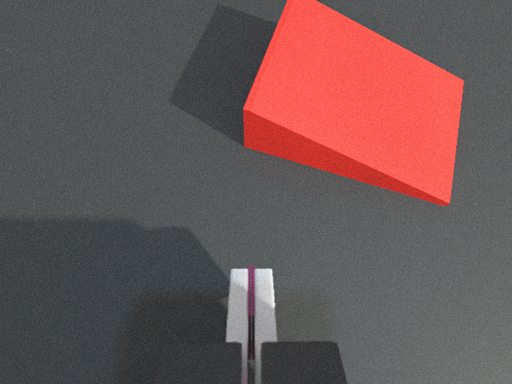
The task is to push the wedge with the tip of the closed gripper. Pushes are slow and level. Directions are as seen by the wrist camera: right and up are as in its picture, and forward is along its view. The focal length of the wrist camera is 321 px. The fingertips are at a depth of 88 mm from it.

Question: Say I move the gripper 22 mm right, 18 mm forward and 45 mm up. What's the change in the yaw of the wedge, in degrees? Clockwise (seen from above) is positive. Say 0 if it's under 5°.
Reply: 0

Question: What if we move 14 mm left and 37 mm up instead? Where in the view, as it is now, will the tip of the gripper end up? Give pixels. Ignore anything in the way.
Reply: (198, 151)
